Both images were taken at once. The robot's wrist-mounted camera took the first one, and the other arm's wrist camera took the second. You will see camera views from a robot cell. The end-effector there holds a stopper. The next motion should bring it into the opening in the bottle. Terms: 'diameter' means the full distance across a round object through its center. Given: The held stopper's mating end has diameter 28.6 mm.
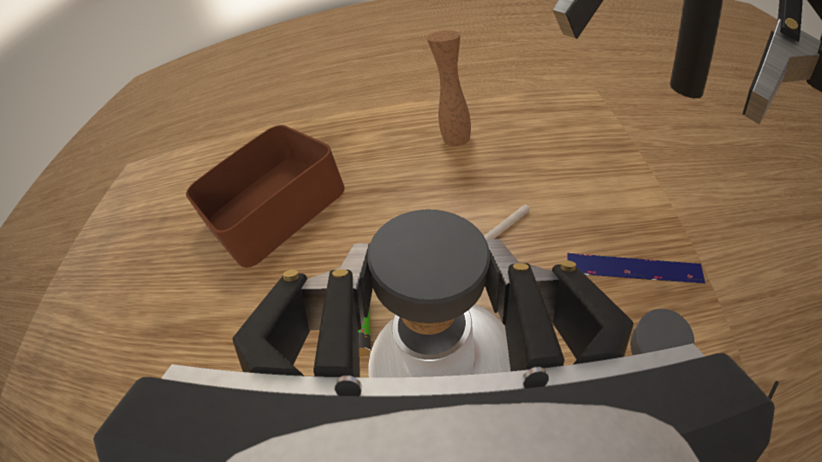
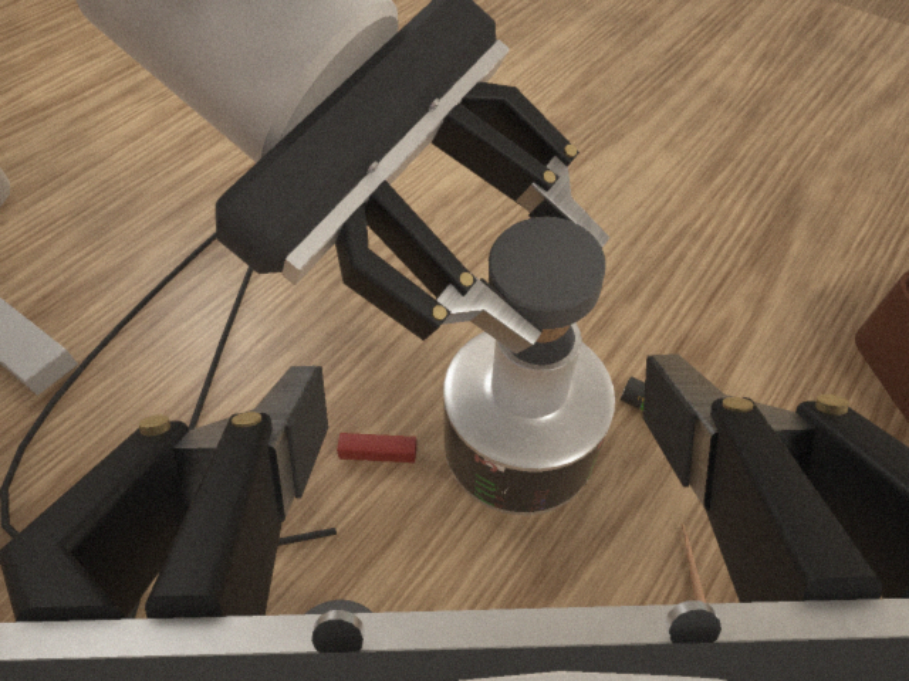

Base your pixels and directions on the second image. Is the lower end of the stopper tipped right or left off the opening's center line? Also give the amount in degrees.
right, 2.7 degrees
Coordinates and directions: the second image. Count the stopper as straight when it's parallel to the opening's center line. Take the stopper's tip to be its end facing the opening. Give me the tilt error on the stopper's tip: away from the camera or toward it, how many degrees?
Away from the camera, 7.4°
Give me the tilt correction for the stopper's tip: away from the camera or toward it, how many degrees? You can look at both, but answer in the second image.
Toward the camera, 7.4°
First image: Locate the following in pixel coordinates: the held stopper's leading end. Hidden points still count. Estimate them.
(428, 309)
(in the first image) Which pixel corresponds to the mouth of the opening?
(431, 323)
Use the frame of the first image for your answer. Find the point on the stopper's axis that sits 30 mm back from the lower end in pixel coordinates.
(428, 263)
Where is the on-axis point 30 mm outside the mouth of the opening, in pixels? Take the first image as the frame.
(421, 284)
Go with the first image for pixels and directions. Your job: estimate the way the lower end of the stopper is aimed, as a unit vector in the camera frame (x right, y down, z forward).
[0.03, 0.68, 0.73]
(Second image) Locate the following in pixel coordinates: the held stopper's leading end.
(541, 317)
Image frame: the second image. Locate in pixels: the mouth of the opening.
(538, 335)
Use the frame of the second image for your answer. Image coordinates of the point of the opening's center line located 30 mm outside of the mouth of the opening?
(547, 286)
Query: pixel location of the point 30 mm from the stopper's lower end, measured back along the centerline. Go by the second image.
(545, 272)
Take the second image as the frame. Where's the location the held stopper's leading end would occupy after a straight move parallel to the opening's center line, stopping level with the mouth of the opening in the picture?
(538, 335)
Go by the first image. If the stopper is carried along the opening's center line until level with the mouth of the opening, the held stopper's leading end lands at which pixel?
(431, 323)
